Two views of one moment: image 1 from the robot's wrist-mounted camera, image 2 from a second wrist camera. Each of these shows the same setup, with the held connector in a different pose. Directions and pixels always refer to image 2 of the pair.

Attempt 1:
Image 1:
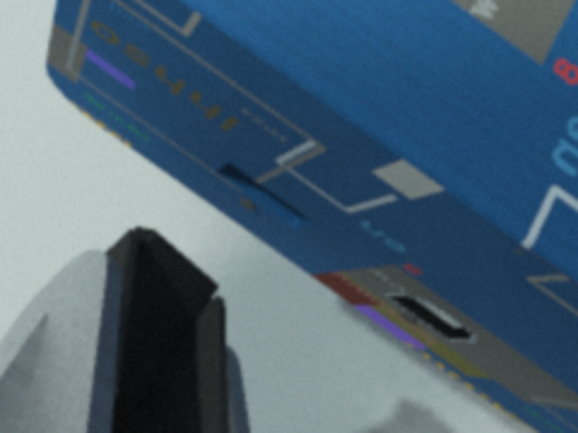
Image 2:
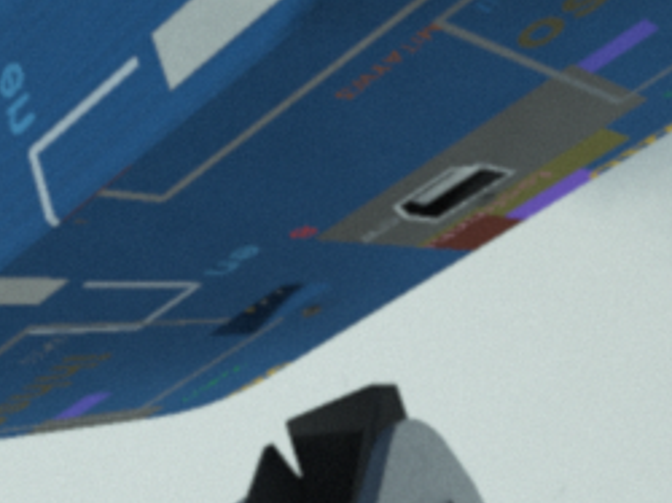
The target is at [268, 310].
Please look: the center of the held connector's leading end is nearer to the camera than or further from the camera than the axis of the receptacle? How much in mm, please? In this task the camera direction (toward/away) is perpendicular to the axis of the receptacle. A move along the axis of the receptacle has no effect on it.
Further, 9.7 mm
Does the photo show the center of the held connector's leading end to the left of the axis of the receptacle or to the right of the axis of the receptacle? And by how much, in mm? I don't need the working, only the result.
Right, 3.7 mm
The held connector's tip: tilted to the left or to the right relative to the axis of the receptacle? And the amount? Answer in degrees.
Right, 2°
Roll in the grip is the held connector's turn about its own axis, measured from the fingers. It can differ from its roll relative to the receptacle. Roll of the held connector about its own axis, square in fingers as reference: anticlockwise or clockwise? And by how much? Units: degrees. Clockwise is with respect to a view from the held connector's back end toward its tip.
0°
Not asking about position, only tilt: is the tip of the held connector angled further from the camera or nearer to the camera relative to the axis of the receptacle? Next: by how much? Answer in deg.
Nearer, 2°
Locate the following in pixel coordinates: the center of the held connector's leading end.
[341, 401]
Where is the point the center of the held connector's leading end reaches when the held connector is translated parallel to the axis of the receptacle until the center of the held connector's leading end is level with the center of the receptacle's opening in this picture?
[312, 322]
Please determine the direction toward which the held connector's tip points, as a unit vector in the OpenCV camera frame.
[-0.35, -0.89, 0.29]

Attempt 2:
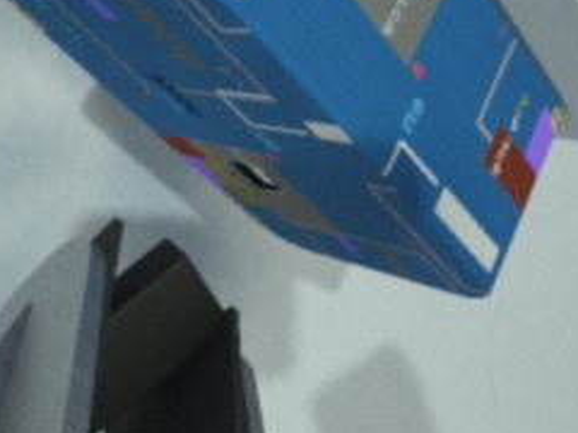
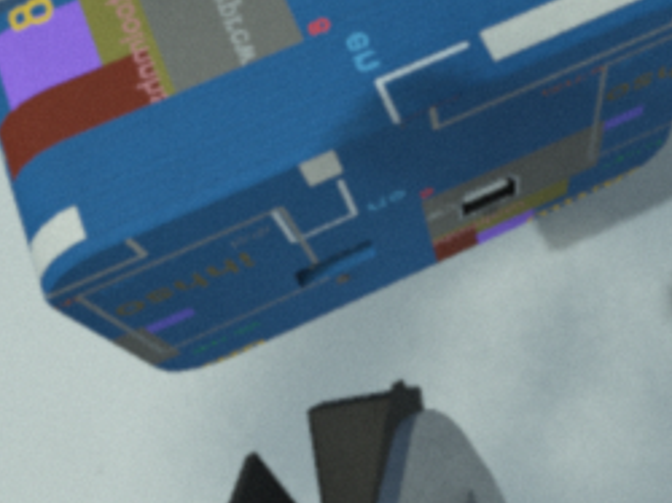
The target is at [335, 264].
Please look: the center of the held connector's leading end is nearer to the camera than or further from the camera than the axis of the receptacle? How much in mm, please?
Nearer, 26.8 mm
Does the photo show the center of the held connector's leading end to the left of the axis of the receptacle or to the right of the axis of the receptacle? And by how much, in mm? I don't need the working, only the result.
Left, 2.8 mm
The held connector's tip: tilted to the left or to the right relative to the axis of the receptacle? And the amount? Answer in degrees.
Right, 14°
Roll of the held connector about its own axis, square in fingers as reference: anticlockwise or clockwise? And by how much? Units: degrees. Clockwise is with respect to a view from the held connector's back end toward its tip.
Clockwise, 10°
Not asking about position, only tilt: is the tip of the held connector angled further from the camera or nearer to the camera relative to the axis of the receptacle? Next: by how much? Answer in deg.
Nearer, 17°
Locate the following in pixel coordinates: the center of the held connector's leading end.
[364, 396]
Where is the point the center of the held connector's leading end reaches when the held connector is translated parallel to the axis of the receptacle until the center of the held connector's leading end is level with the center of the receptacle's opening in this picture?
[281, 196]
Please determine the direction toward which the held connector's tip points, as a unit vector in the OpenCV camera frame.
[-0.17, -0.98, 0.11]
